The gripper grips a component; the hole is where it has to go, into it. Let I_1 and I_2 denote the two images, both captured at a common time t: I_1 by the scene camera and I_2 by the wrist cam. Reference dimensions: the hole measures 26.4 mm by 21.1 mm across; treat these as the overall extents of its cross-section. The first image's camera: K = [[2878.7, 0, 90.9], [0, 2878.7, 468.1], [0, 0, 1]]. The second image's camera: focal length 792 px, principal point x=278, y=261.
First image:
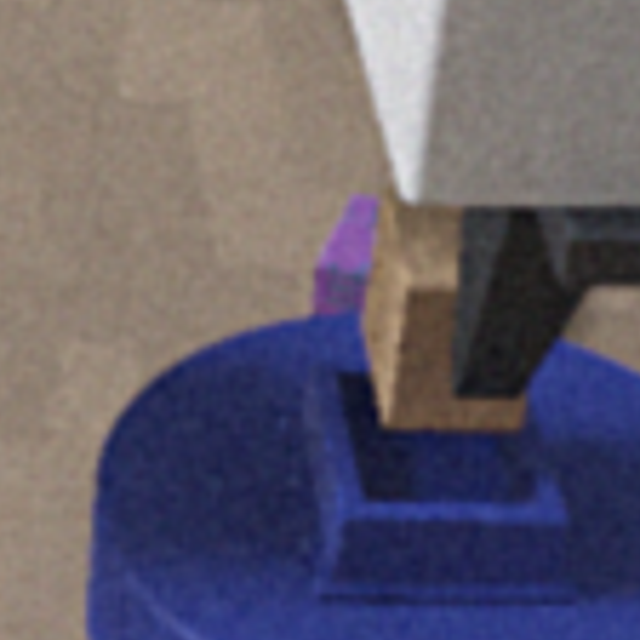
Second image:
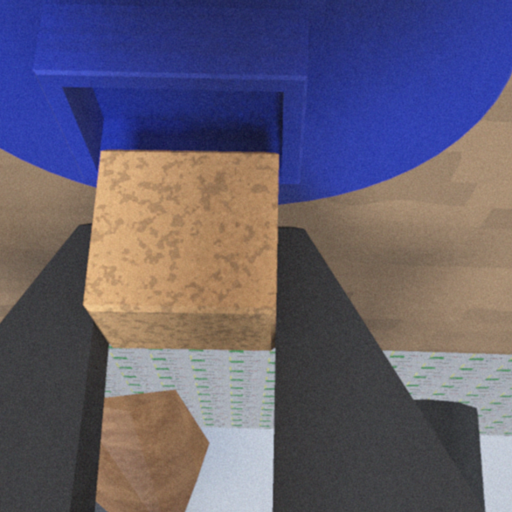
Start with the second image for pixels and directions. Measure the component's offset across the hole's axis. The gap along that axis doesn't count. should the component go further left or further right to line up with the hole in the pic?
further left
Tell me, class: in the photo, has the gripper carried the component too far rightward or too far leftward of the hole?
It has carried it too far rightward.
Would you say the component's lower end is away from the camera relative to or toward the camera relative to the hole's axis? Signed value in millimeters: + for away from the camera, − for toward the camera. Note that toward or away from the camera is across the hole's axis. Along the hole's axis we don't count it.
0
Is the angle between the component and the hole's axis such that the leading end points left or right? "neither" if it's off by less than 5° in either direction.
neither
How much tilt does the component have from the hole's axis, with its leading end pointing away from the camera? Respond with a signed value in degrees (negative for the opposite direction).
0
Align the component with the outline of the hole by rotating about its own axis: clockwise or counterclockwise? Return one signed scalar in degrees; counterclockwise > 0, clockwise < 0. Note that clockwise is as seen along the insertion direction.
0
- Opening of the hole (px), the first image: x=435, y=436
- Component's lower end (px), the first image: x=439, y=381
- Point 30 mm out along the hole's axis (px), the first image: x=469, y=222
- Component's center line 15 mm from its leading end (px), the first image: x=455, y=274
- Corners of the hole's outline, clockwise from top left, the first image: x=334, y=372, x=503, y=374, x=542, y=504, x=363, y=503
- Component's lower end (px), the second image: x=195, y=180
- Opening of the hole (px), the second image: x=182, y=135
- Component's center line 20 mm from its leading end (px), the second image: x=186, y=329
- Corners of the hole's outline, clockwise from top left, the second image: x=61, y=86, x=283, y=91, x=281, y=176, x=97, y=172
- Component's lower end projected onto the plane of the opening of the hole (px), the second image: x=198, y=135
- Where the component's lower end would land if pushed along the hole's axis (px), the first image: x=432, y=425
